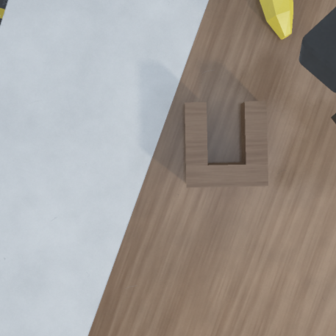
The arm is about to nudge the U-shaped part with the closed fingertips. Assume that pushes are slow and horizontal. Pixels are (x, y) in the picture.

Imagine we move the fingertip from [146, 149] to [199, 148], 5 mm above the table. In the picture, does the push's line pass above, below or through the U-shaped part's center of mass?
Through it

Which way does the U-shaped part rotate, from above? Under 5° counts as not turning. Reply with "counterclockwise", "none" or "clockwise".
none
